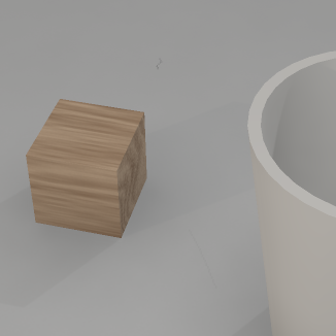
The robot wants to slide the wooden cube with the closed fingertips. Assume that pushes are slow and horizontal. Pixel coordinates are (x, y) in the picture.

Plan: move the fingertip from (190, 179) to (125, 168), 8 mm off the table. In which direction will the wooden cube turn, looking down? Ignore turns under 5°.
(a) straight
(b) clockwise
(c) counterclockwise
c

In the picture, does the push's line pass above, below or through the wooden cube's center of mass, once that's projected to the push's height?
Above it

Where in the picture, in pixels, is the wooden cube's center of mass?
(90, 167)

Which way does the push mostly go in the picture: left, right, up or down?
left
